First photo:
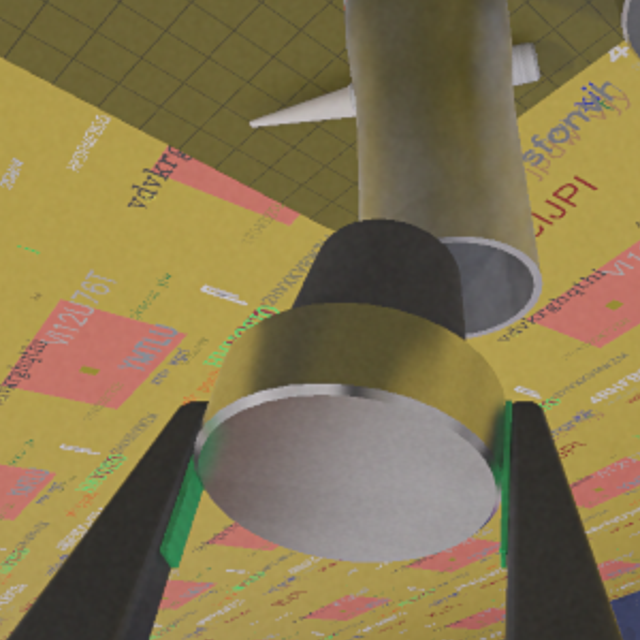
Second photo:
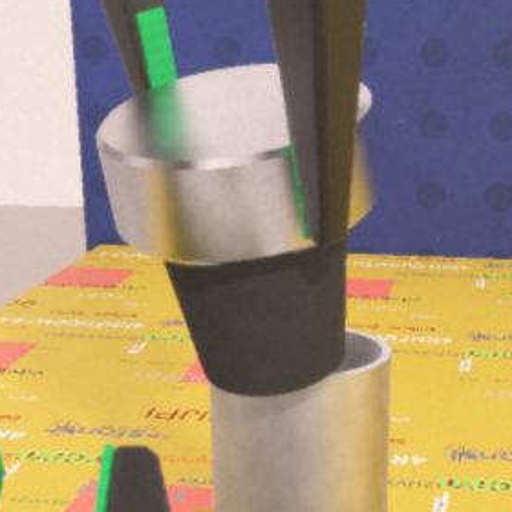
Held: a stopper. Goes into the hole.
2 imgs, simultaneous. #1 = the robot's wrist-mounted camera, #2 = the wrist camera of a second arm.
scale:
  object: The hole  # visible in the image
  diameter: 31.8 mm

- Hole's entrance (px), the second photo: [299, 349]
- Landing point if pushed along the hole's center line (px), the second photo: [274, 375]
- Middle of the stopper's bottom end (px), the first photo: [389, 276]
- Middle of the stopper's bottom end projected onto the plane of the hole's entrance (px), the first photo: [388, 260]
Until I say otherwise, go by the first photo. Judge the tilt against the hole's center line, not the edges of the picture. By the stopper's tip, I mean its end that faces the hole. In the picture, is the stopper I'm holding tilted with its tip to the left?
No
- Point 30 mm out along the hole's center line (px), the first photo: [466, 430]
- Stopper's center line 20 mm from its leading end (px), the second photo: [257, 256]
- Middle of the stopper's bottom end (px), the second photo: [274, 357]
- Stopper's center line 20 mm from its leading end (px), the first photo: [374, 357]
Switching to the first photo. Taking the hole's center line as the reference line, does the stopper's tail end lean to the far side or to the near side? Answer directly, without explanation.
Near side
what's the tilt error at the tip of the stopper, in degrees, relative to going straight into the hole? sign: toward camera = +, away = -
-12.8°
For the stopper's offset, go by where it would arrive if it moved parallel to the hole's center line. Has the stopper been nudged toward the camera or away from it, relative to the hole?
Toward it
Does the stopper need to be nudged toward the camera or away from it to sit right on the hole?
Away from it
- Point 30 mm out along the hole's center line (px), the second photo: [299, 193]
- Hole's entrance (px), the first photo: [453, 293]
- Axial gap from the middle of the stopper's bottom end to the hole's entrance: 0.0035 m
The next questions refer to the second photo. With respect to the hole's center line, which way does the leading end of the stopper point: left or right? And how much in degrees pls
Right, 7.4°
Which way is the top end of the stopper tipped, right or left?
It's tipped left.
